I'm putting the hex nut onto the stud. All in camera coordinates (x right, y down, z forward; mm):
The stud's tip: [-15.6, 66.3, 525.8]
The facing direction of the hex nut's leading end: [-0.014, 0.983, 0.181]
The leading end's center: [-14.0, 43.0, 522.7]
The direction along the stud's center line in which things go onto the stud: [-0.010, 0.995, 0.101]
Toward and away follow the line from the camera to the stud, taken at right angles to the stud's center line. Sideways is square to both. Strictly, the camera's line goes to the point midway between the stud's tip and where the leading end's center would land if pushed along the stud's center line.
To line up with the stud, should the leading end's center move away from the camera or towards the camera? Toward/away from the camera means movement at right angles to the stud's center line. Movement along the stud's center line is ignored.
Away
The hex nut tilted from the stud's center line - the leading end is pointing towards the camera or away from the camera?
Away
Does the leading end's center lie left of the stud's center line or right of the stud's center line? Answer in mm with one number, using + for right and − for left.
+1.3
